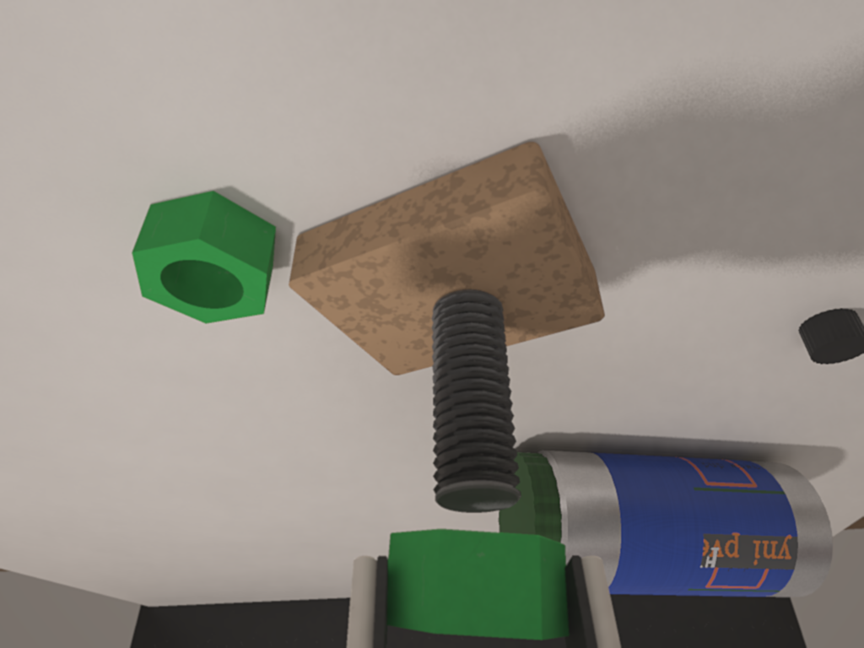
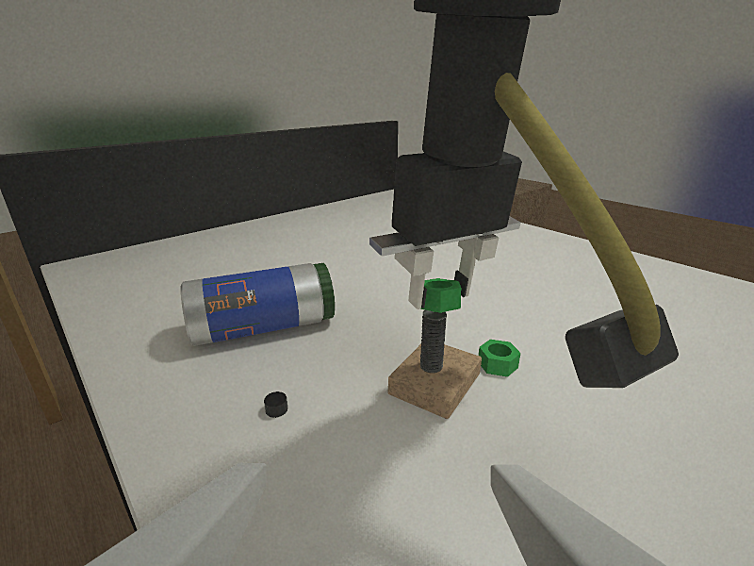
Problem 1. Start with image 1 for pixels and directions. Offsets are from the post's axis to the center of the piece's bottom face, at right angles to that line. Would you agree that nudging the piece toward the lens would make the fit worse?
Yes

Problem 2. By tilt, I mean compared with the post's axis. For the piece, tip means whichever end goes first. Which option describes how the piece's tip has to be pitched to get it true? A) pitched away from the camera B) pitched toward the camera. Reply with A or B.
A

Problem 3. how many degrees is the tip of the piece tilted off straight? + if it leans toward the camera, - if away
+9°

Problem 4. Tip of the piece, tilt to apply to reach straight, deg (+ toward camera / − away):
-9°

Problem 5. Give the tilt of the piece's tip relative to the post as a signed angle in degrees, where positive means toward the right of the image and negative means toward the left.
+5°

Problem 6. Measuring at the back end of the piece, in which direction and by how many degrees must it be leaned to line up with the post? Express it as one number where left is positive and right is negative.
-5°
